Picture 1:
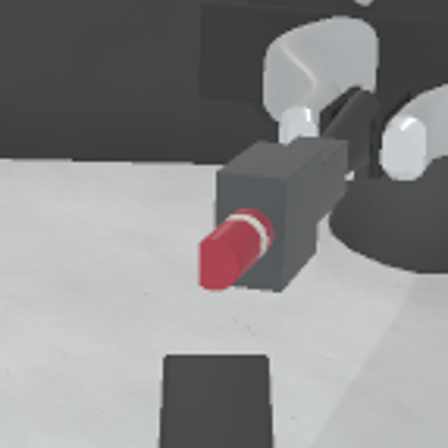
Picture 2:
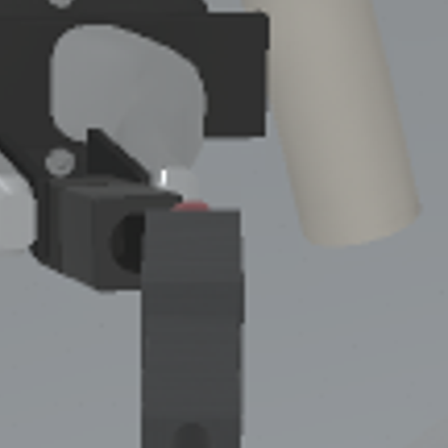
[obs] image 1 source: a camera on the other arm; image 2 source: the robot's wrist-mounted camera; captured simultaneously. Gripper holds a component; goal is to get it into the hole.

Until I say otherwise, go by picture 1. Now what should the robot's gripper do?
Swing the component's back end 17° to the left and 14° nearer to the camera, pivoting on its tip. Shift the component 3.8 mm further from the camera. Then slide it straight in.
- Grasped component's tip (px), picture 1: x=213, y=266
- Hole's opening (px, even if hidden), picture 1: x=216, y=395
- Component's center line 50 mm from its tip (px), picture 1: x=307, y=178
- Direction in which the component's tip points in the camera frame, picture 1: [-0.29, 0.28, -0.92]
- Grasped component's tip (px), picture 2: x=192, y=228
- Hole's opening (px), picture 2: x=139, y=242
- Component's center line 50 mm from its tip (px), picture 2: x=191, y=415
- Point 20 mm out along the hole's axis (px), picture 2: x=185, y=259
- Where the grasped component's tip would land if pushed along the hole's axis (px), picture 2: x=141, y=212
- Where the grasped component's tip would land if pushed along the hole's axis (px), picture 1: x=212, y=367

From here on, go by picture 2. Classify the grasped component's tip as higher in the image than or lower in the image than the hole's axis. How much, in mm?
Higher, 3.7 mm

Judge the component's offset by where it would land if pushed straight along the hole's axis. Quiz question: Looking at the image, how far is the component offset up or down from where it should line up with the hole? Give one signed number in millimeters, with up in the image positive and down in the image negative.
+3.7 mm
